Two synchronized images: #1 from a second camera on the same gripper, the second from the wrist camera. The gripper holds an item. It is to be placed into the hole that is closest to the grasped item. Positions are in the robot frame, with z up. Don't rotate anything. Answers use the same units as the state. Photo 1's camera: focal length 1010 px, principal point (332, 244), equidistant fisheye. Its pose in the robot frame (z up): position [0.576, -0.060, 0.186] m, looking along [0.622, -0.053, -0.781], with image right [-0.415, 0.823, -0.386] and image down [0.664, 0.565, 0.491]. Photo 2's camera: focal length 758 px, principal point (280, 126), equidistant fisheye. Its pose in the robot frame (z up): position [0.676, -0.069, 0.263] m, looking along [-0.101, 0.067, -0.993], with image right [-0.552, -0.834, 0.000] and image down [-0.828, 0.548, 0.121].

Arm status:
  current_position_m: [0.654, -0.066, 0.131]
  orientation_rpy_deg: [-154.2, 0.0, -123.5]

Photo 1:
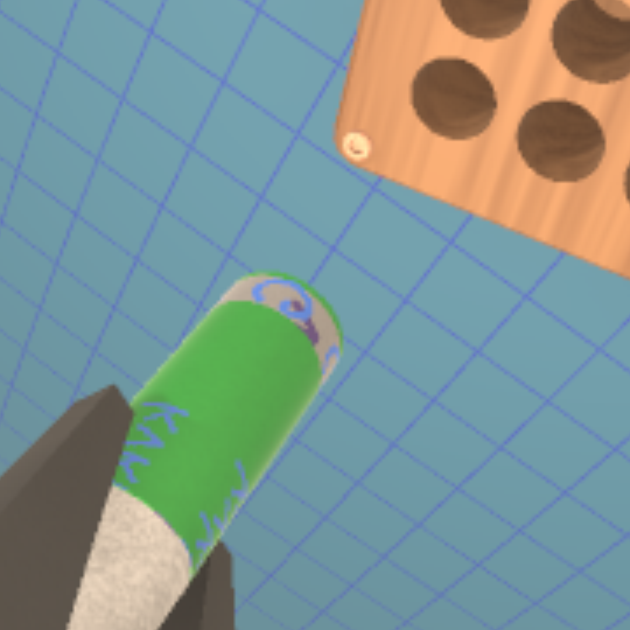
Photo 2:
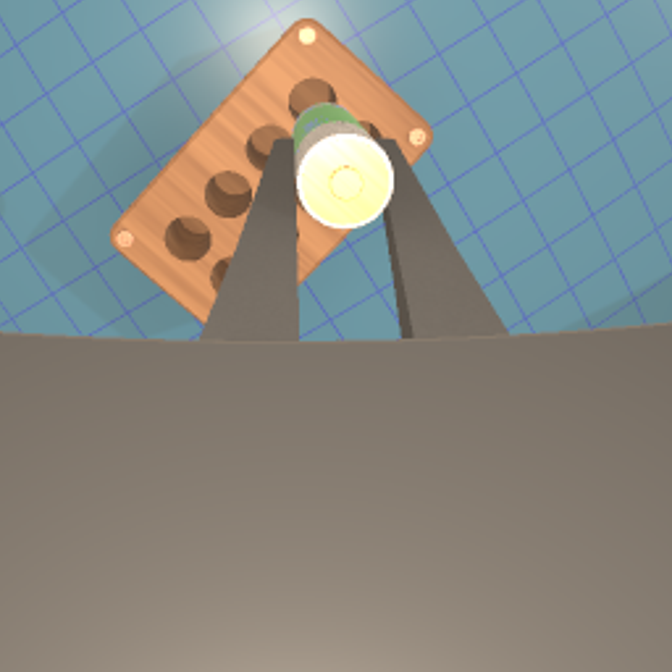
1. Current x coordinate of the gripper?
0.654 m
